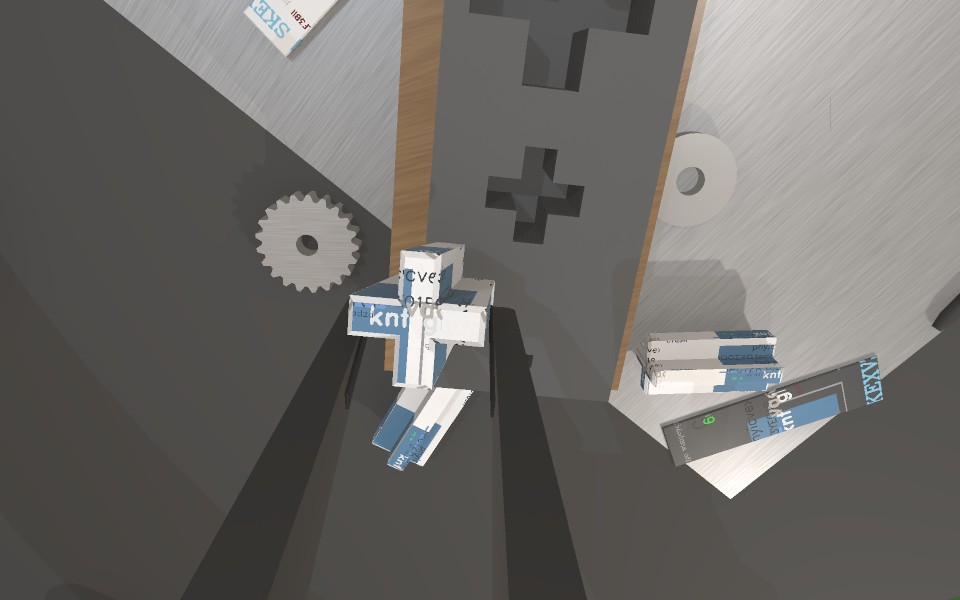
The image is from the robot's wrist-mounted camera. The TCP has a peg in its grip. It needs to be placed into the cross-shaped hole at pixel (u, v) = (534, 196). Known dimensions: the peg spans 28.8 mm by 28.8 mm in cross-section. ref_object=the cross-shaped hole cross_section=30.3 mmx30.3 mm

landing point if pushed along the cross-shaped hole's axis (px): x=449, y=275

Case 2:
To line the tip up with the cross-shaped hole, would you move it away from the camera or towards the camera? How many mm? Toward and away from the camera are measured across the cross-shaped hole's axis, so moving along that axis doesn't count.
towards, 23 mm

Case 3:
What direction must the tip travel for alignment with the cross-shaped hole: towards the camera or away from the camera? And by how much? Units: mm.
towards, 23 mm
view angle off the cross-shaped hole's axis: 13.4°

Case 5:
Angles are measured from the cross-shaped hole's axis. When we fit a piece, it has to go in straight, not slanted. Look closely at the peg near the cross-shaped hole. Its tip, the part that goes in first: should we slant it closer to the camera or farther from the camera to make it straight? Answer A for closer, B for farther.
A

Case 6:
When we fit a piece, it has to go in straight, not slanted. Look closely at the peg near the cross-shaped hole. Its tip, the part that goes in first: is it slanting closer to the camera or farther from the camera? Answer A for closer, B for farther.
B

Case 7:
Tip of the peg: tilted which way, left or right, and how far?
2.2° to the right

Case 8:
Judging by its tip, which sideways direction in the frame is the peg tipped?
Right

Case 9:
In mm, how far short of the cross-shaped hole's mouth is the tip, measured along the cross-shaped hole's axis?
Can't tell exactly when looking along the axis: roughly 0 to 19 mm. A side view would help.

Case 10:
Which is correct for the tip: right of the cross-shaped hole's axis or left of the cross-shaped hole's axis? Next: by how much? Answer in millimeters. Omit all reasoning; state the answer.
left, 30 mm

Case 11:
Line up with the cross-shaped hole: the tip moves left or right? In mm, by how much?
right, 30 mm
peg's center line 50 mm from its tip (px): x=423, y=314
